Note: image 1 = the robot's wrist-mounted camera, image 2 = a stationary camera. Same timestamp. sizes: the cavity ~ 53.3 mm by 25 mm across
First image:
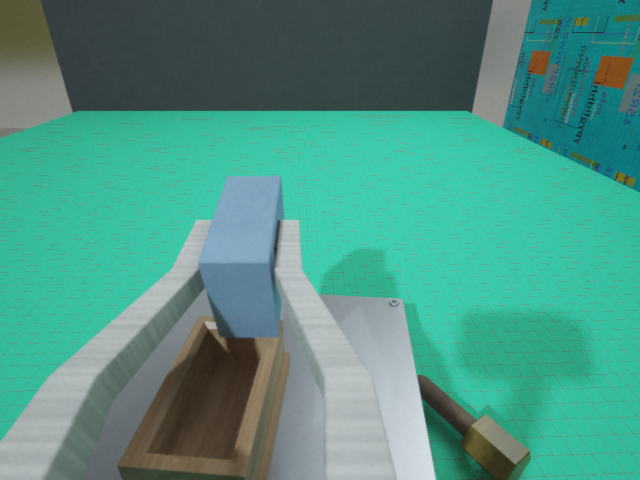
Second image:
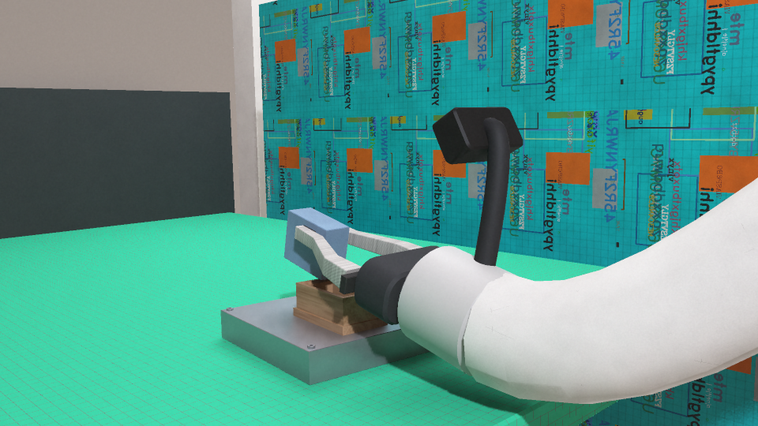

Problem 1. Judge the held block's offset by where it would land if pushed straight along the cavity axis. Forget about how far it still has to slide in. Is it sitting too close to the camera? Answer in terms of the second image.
No

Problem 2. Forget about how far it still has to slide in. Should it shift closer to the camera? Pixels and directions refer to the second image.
Yes

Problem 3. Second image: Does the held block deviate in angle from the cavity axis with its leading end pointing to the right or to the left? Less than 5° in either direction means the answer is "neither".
Left

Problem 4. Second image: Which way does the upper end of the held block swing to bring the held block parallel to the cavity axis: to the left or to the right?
Left

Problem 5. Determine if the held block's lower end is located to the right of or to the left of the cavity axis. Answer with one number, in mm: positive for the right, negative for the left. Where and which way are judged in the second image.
-18.9

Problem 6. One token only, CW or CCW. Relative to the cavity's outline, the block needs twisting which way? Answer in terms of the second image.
CW

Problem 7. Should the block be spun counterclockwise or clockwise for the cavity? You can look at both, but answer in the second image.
Clockwise

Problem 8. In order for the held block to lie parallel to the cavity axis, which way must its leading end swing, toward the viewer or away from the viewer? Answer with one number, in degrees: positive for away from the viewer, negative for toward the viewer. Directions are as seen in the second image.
-11

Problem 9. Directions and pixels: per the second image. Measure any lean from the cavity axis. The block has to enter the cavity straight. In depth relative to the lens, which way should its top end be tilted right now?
Away from the lens
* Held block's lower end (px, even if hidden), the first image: [257, 288]
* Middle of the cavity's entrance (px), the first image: [216, 378]
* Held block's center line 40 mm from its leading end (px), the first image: [245, 215]
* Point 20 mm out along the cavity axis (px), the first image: [209, 334]
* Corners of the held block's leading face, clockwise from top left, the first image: [241, 249], [285, 249], [277, 337], [221, 337]
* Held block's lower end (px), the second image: [313, 266]
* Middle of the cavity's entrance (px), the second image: [338, 286]
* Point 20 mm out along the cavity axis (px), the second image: [337, 260]
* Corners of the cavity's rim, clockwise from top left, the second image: [305, 282], [332, 278], [372, 290], [344, 295]
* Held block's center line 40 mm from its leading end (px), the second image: [318, 219]
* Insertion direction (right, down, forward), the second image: [0.02, 0.99, 0.13]
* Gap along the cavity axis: 7.6 mm
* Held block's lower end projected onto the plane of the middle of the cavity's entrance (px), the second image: [313, 276]
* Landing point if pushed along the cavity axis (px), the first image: [258, 302]

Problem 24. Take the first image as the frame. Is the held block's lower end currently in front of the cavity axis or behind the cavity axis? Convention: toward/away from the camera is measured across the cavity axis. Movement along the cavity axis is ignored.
Behind

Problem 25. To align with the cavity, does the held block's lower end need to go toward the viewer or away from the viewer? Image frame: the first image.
Toward
